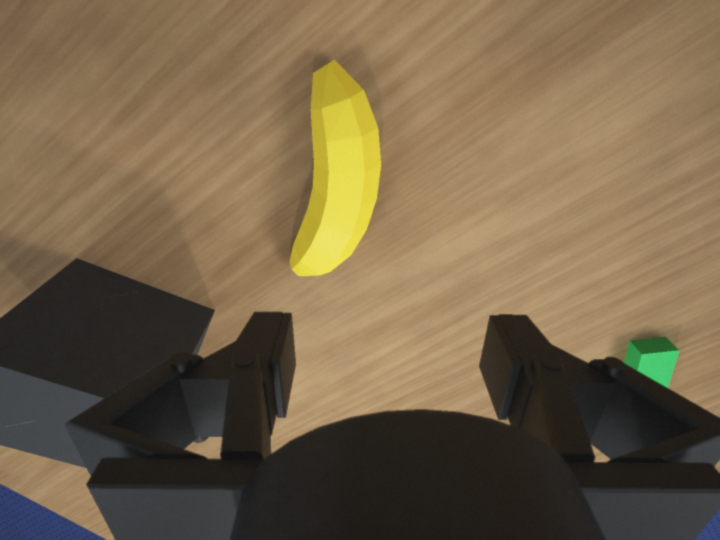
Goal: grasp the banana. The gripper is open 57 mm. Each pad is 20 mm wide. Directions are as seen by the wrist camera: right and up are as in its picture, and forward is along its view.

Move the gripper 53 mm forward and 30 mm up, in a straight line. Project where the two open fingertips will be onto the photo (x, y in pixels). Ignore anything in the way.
(314, 247) and (446, 249)

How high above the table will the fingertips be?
58 mm

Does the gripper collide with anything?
No.
